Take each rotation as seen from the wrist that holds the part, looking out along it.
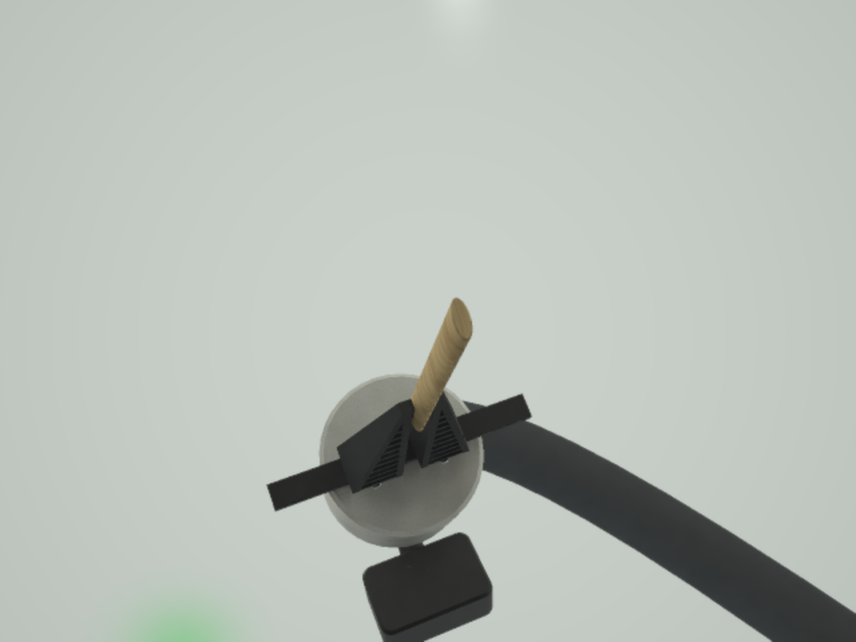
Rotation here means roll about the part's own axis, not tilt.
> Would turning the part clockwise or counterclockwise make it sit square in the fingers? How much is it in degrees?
8° clockwise
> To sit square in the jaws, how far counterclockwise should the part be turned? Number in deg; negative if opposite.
-8
